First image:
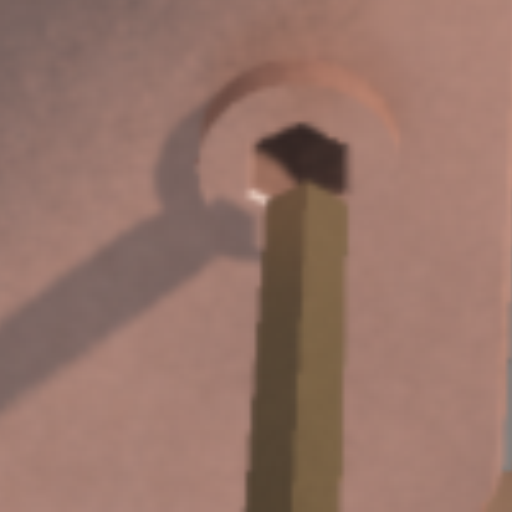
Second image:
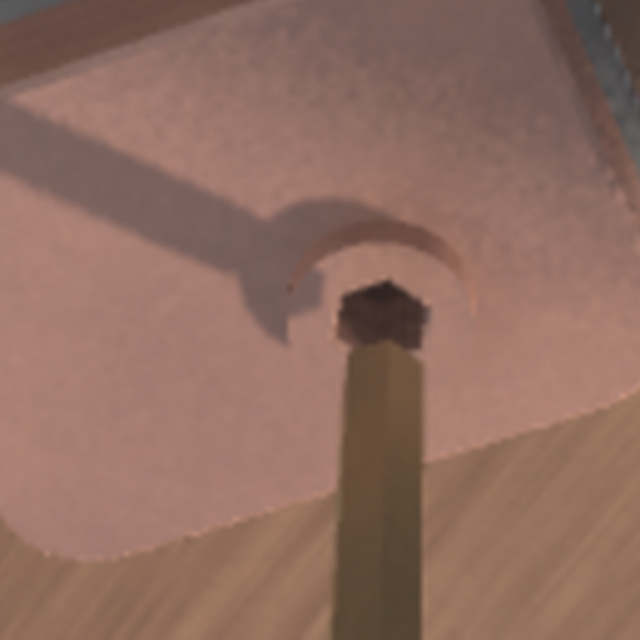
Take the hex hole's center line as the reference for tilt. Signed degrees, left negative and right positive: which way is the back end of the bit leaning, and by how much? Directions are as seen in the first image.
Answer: -1.9°

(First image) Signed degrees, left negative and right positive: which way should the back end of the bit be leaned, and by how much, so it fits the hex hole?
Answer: +1.9°
